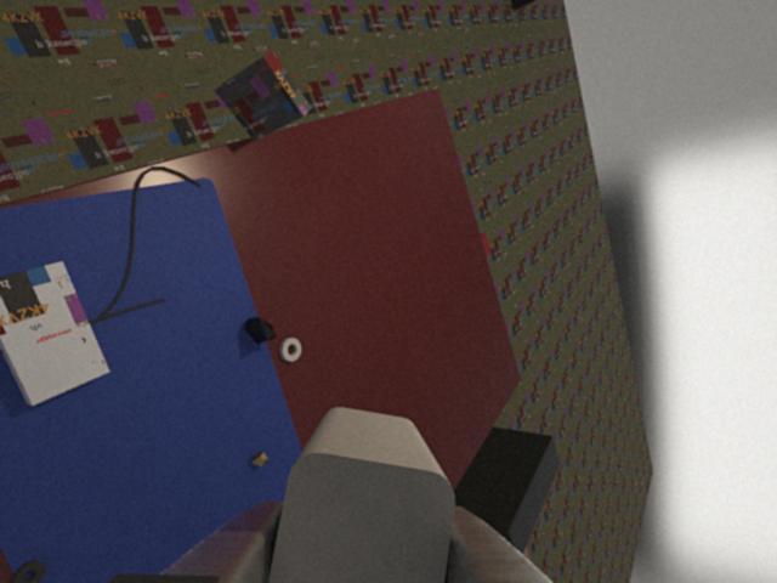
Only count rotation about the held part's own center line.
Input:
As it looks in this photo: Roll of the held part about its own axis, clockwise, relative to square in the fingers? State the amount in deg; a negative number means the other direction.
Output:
8

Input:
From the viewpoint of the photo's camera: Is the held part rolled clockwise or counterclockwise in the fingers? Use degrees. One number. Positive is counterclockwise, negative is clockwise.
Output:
-8

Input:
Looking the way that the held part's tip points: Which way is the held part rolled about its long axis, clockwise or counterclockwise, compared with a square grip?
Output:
clockwise
